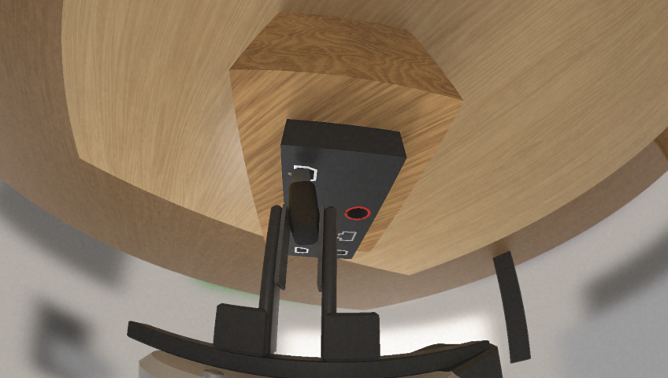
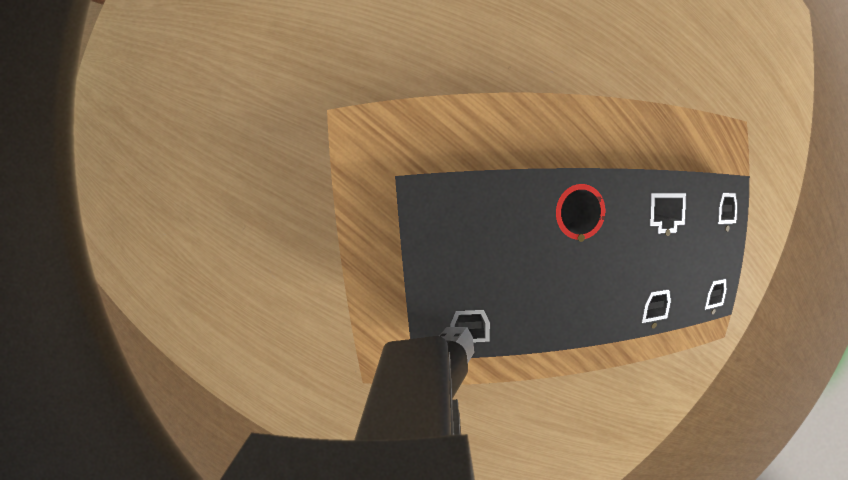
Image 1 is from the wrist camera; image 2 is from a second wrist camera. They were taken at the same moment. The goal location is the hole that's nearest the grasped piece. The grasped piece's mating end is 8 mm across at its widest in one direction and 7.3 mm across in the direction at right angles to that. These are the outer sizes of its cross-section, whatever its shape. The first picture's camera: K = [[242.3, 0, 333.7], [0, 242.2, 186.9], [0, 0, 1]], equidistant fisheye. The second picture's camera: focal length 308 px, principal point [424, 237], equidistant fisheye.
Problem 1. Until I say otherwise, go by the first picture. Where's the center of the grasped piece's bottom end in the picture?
[300, 175]

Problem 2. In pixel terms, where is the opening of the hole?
[305, 174]

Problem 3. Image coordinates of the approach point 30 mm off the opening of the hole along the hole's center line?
[299, 236]

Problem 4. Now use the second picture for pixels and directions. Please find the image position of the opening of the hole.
[470, 326]

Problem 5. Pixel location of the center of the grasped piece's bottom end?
[458, 339]

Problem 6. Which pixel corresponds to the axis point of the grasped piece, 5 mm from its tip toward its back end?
[452, 347]

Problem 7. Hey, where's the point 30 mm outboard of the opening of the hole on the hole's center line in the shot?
[476, 400]

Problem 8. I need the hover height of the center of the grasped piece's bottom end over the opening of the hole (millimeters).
3.8

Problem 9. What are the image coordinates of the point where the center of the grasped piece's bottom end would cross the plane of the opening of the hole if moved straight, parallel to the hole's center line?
[458, 332]

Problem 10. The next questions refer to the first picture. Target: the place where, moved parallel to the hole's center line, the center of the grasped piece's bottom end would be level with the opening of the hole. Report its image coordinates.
[301, 169]

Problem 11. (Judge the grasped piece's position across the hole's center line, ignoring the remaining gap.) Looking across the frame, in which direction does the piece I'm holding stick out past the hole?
To the left.

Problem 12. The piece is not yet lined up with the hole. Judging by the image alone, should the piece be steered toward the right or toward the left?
Toward the right

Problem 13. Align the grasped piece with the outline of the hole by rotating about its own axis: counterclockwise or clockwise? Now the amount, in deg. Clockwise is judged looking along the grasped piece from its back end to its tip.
6° clockwise

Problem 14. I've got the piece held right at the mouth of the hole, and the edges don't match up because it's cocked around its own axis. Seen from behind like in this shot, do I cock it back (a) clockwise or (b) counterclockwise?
a

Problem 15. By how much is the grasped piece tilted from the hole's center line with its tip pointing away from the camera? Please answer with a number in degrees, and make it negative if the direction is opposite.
18

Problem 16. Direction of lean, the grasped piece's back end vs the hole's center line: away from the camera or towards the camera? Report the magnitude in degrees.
18° towards

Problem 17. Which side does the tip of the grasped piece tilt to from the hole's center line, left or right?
Left

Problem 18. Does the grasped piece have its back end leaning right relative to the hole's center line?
Yes

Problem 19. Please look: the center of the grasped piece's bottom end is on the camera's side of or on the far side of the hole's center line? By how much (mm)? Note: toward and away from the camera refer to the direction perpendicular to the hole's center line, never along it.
3.2 mm to the camera's side

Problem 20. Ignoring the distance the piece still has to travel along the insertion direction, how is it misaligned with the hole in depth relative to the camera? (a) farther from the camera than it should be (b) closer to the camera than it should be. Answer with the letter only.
b

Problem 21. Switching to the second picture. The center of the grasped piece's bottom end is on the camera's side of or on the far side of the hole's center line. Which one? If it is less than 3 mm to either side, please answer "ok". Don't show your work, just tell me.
ok
